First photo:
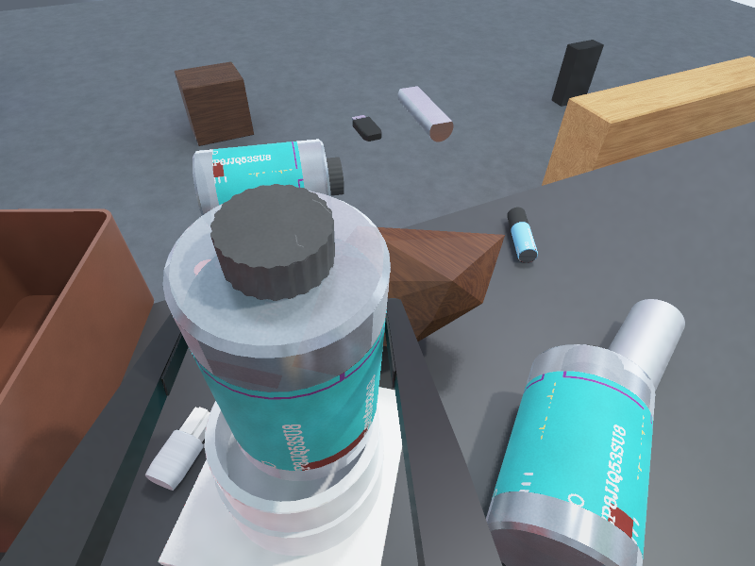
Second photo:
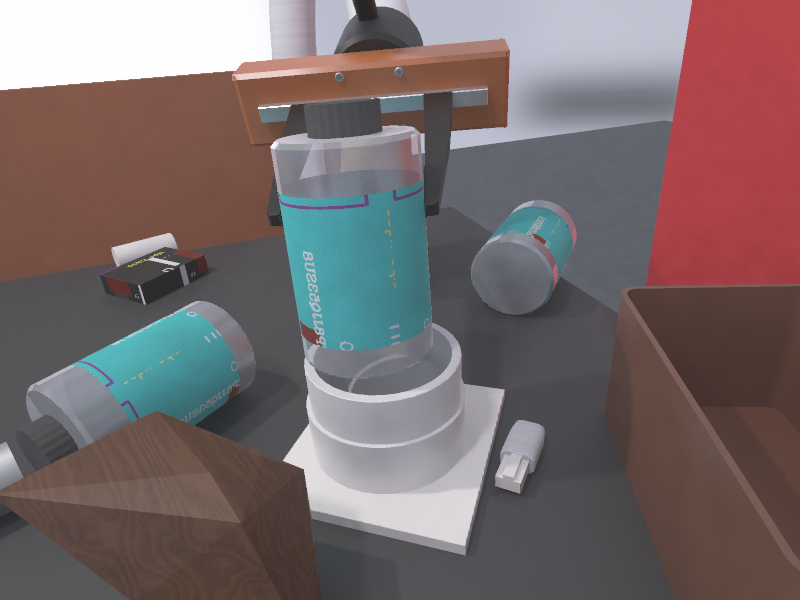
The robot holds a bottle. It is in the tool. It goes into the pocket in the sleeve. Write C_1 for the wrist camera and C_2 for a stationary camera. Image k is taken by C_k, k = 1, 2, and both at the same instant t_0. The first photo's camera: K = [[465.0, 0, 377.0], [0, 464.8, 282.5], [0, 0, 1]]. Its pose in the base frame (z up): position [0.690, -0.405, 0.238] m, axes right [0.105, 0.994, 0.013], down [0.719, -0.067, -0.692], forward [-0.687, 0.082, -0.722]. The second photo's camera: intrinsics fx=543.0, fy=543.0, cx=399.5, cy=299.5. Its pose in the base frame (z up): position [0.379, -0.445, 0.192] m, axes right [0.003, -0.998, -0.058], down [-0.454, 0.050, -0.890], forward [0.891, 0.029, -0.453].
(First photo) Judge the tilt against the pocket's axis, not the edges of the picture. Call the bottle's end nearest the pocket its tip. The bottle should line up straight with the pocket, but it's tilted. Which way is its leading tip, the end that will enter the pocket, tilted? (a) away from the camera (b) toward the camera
a

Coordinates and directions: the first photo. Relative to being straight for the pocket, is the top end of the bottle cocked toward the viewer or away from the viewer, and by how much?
Toward the viewer, 5°

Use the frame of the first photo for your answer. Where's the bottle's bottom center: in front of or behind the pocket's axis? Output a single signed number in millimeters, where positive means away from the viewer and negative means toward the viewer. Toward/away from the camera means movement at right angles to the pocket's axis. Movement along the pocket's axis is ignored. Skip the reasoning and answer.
1.2

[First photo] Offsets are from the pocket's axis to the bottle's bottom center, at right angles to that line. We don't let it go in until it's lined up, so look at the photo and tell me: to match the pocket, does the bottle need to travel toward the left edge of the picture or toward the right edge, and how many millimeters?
Toward the left edge, 6.0 mm

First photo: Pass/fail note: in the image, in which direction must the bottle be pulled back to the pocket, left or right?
Left
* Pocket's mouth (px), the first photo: [293, 421]
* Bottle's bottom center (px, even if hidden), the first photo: [306, 409]
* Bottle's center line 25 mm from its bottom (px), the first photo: [301, 381]
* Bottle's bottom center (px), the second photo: [369, 347]
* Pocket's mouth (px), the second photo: [382, 353]
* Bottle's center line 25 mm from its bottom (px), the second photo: [363, 297]
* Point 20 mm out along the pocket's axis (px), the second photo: [379, 315]
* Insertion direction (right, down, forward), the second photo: [0.06, 0.89, 0.45]
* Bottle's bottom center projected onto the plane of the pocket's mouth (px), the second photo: [370, 356]
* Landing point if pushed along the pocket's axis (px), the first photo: [307, 415]

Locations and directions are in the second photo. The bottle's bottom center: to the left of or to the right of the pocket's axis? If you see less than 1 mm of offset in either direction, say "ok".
Left

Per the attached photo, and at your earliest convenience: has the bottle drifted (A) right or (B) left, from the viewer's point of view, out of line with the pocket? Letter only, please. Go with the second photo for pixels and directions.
B

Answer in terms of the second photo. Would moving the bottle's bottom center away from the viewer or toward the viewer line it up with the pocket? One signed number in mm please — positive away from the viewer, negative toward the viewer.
1.8

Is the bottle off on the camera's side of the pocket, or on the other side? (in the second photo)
the camera's side
